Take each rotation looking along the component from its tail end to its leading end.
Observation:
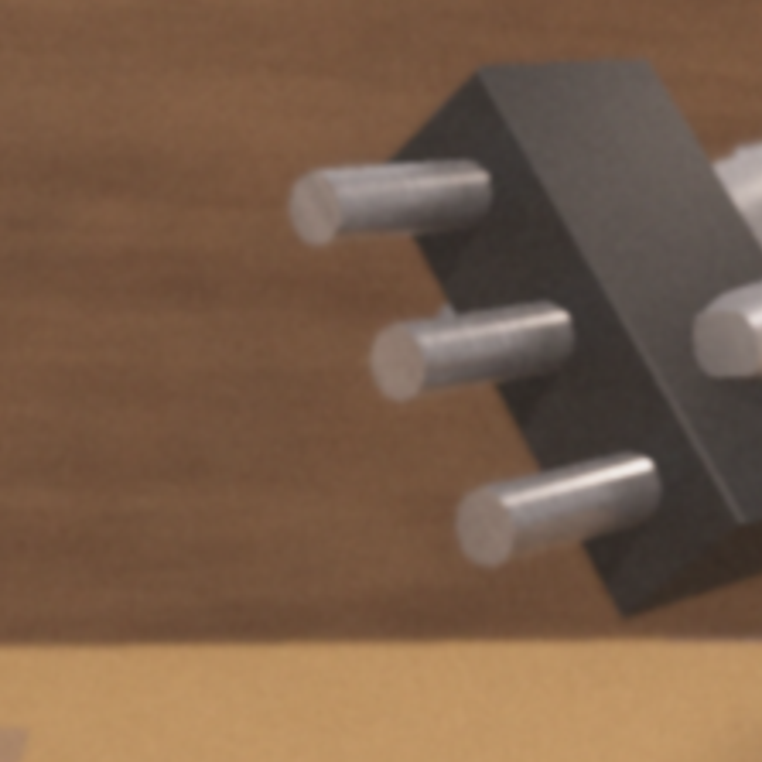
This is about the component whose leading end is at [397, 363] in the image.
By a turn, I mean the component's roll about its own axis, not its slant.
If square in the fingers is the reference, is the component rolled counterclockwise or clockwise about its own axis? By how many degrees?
clockwise, 32°
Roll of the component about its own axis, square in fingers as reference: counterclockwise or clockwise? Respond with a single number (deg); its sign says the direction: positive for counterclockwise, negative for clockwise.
-32
